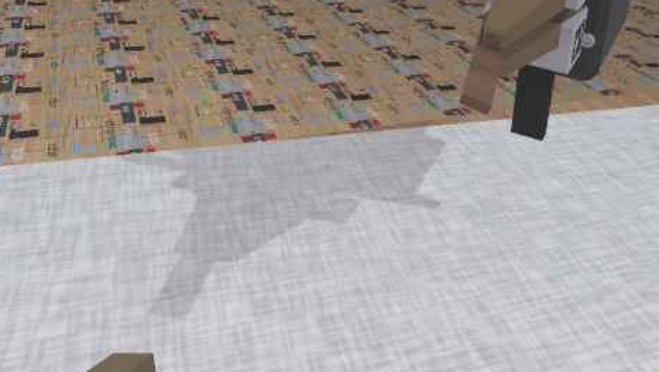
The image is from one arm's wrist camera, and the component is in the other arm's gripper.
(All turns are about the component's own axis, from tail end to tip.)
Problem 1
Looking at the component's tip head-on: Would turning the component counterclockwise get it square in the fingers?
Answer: Yes
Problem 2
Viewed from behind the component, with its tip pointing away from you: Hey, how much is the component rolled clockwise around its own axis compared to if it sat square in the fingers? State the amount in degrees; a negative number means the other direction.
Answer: -19.5
